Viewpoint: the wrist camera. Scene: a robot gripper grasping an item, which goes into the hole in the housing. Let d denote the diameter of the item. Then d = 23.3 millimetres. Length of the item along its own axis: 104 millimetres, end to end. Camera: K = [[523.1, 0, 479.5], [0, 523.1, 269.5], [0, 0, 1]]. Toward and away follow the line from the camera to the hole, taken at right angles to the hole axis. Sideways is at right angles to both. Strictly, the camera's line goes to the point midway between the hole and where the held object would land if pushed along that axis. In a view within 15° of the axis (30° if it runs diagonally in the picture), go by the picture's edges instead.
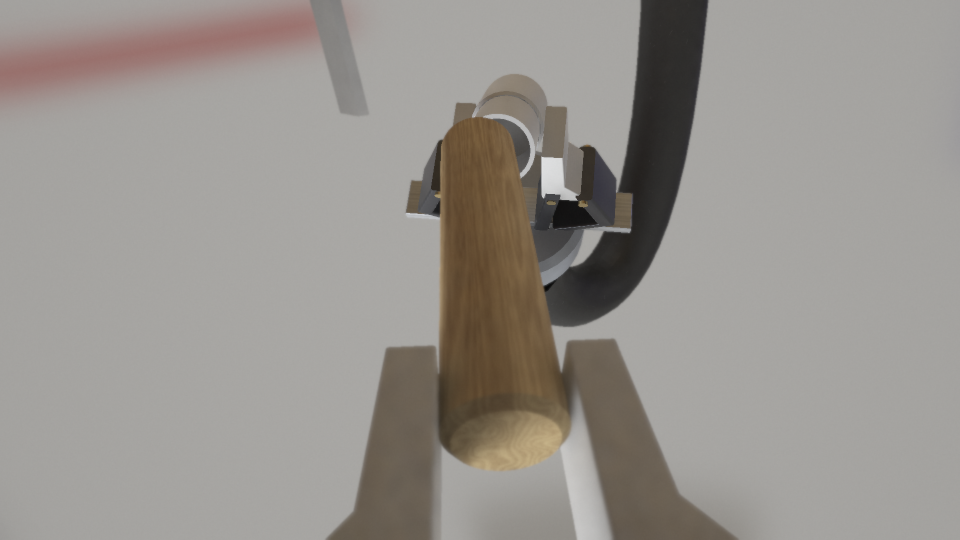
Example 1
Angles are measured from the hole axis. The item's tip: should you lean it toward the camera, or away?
away

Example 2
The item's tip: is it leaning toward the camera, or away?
toward

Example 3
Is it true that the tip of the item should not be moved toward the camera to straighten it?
Yes

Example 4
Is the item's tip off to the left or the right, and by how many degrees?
The left, 14.6°

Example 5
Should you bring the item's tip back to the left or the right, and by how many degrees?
The right, 14.6°

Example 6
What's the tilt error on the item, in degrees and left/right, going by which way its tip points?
14.6° left

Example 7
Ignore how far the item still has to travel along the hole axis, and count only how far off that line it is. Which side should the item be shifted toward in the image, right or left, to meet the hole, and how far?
Right, 6.9 mm

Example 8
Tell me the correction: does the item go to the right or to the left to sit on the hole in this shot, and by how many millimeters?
To the right, 6.9 millimeters

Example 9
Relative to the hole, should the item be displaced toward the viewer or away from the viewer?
Away from the viewer

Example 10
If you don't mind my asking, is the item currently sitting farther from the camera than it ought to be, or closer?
closer
